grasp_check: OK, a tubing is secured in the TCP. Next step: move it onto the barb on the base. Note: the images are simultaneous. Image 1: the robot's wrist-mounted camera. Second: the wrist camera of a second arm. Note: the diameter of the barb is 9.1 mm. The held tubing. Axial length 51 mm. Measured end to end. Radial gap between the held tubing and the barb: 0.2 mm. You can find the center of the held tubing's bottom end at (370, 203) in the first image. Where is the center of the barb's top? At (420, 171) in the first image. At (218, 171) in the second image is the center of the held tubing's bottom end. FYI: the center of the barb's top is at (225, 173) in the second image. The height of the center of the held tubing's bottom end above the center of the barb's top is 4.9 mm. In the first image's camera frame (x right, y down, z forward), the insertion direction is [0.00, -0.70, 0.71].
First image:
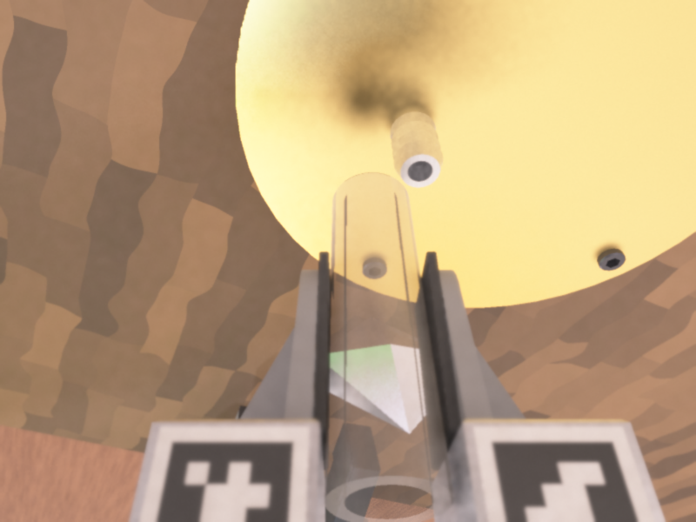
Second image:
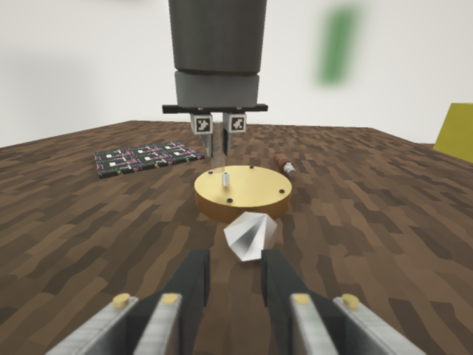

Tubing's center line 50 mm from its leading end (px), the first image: (388, 490)
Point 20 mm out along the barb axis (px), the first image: (434, 247)
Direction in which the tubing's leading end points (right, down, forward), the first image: [0.00, -0.70, 0.72]
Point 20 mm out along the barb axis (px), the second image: (225, 156)
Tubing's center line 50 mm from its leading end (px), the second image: (216, 123)
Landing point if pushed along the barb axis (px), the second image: (218, 175)
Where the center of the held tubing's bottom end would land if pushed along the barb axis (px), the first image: (369, 186)
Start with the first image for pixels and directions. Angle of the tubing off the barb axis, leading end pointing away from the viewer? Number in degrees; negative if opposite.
0.2
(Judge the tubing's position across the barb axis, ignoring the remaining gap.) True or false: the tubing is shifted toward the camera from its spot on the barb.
False
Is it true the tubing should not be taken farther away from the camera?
Yes
